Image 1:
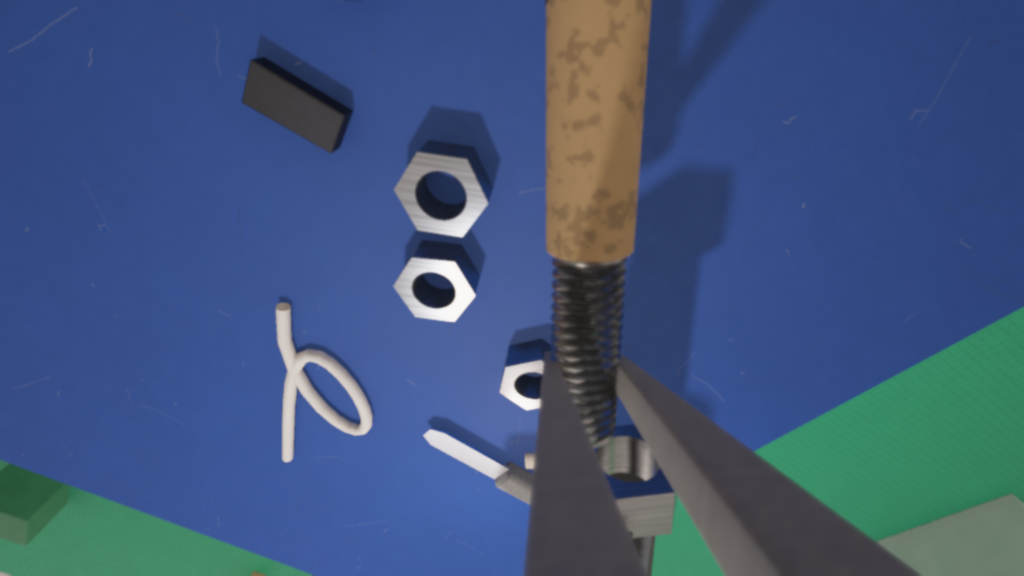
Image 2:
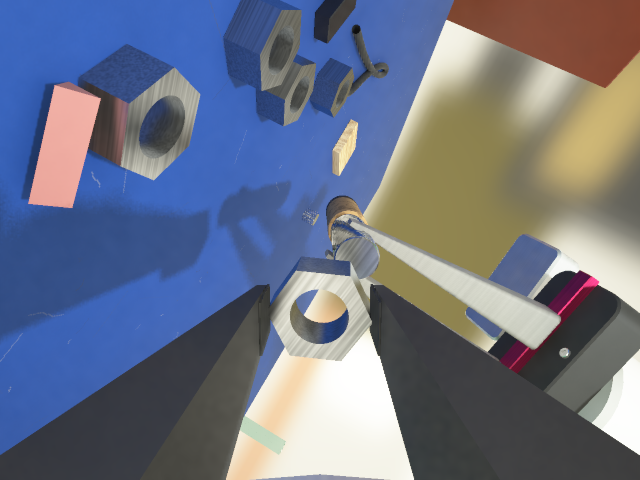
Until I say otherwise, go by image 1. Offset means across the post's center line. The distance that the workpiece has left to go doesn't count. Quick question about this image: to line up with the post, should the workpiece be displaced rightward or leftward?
It should be displaced leftward.
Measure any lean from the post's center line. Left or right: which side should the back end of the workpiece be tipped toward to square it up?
Left
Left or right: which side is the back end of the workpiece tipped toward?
Right
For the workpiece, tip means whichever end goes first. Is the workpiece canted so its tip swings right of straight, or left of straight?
Left
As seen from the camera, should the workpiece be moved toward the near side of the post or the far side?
near
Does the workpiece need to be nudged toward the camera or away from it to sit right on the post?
Toward it
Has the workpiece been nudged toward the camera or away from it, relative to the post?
Away from it
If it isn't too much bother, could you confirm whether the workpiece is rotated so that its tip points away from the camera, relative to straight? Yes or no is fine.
No
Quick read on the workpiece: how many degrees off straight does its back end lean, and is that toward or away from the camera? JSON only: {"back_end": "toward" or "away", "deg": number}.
{"back_end": "away", "deg": 3}
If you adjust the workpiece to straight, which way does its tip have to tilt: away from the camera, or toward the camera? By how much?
Away from the camera, 3 degrees
